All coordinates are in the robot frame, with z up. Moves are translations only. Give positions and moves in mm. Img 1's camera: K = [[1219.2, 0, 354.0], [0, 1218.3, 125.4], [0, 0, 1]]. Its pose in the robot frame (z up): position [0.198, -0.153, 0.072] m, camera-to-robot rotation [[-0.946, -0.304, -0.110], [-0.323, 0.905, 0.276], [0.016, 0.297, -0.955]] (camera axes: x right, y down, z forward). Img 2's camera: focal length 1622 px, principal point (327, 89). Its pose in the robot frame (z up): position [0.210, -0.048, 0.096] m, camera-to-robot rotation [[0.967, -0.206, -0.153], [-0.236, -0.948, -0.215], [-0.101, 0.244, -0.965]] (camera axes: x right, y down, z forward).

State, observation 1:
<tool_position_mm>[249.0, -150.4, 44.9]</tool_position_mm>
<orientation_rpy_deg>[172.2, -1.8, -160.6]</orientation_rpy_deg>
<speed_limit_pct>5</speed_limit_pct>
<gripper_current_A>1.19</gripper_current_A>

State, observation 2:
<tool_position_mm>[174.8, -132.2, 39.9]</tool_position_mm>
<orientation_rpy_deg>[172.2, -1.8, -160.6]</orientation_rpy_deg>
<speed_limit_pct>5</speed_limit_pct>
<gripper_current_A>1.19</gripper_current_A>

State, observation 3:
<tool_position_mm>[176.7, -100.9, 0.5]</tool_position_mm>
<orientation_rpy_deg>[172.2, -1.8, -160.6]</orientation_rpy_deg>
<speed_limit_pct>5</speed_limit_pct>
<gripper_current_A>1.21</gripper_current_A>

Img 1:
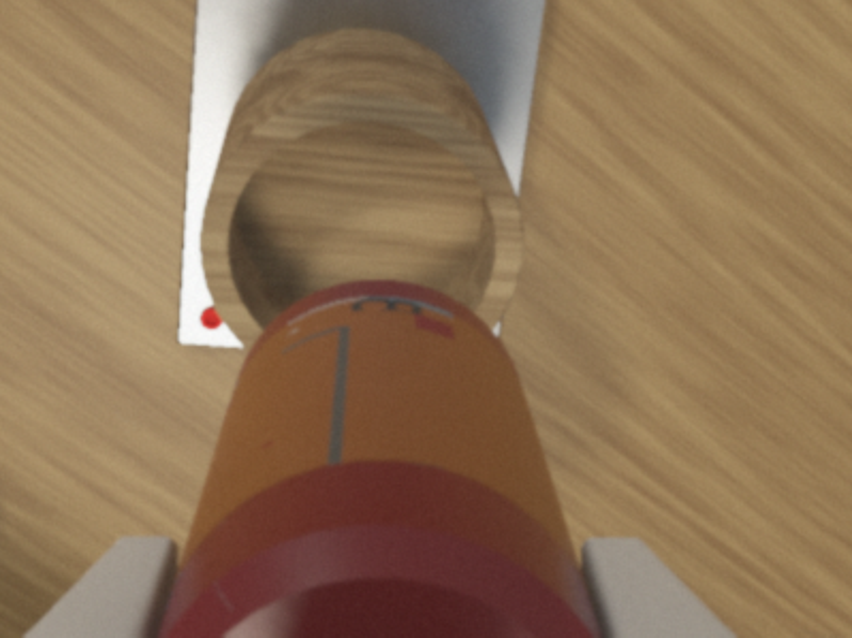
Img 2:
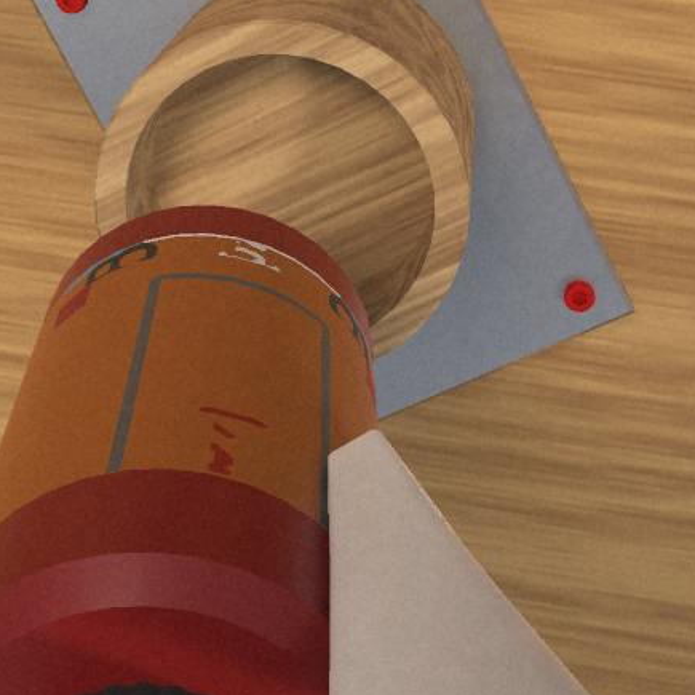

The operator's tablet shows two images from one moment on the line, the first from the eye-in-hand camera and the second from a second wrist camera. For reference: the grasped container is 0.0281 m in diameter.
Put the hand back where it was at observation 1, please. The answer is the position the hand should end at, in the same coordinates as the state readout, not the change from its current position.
[249.0, -150.4, 44.9]
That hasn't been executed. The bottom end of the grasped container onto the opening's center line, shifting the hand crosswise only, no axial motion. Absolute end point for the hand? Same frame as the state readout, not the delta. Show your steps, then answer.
Now at [176.7, -100.9, 0.5]
Move by [0.9, -0.4, 0.0]
x: 176.7 + 0.9 = 177.6
y: -100.9 - 0.4 = -101.3
z: 0.5 + 0.0 = 0.5
Final answer: [177.6, -101.3, 0.5]
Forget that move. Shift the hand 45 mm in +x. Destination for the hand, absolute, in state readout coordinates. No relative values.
[221.7, -100.9, 0.5]
